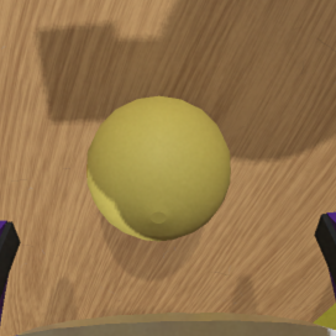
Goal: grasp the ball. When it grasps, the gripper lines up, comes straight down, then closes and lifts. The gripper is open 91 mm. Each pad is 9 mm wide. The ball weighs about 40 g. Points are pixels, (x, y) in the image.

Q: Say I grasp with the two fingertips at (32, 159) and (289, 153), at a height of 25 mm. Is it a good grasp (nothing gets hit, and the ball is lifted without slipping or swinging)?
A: Yes.
